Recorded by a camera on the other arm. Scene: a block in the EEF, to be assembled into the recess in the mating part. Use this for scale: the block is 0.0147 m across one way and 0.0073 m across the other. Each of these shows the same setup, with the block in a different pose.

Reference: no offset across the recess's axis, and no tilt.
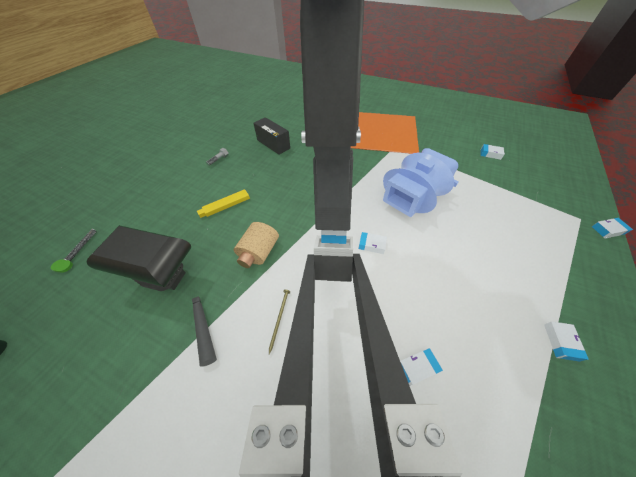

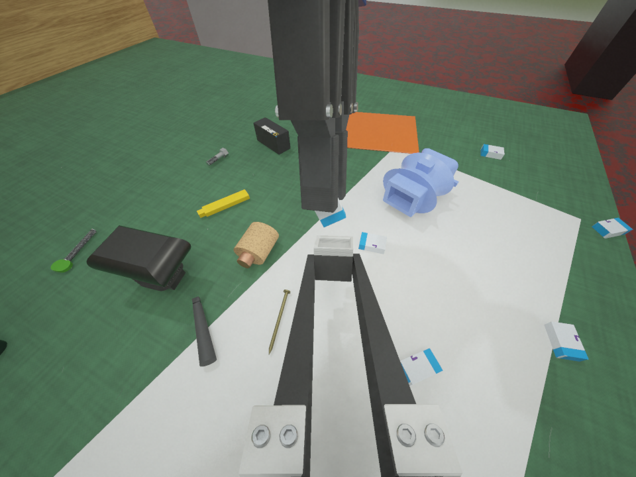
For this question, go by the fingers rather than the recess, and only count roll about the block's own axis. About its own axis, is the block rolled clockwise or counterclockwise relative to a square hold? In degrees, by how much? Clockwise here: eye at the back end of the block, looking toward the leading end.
counterclockwise, 15°
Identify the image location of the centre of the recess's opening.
(334, 242)

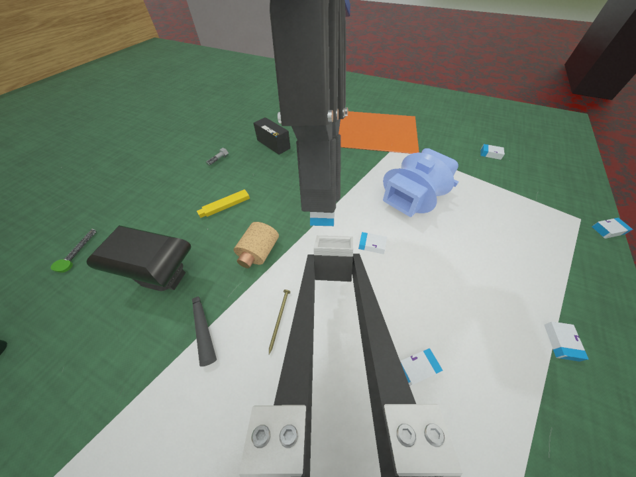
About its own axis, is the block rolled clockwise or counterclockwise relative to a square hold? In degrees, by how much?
counterclockwise, 8°
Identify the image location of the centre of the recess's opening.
(334, 242)

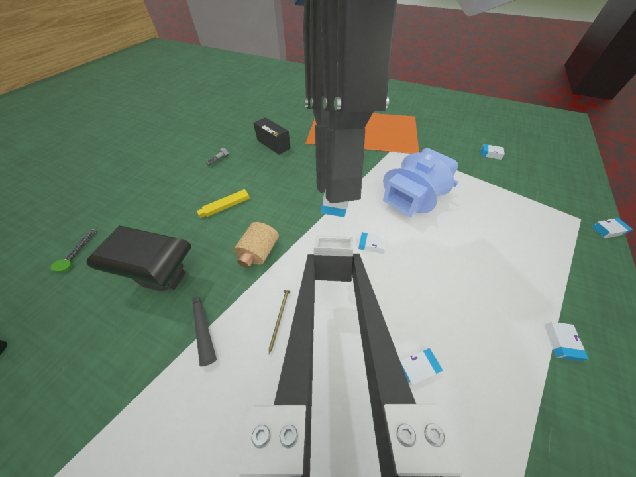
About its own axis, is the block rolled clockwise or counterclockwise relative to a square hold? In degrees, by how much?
clockwise, 13°
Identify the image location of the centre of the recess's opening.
(334, 242)

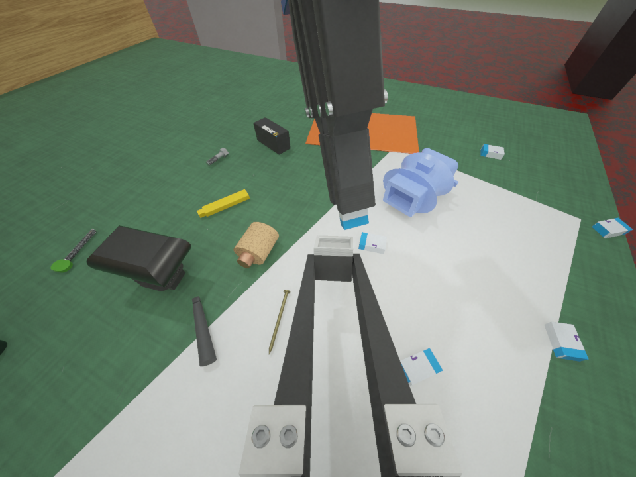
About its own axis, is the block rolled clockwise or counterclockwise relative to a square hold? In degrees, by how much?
0°
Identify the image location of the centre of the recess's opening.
(334, 242)

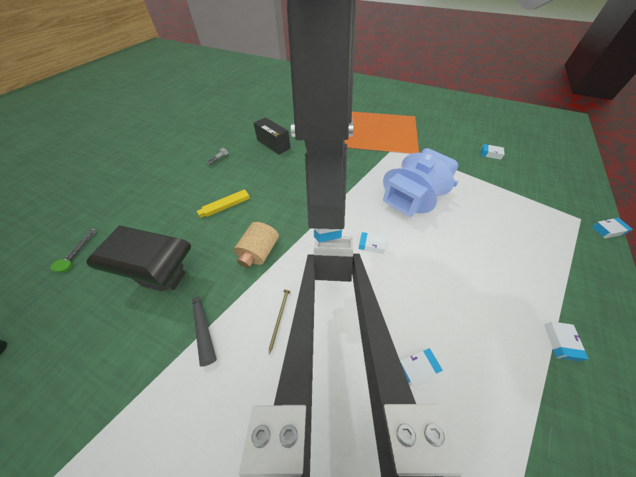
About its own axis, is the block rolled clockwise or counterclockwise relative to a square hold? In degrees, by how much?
counterclockwise, 31°
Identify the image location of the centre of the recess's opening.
(334, 242)

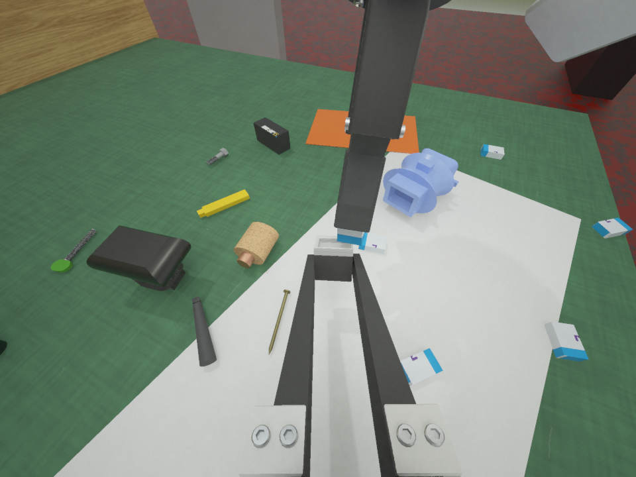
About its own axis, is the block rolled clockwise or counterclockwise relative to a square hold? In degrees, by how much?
clockwise, 15°
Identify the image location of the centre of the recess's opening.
(334, 242)
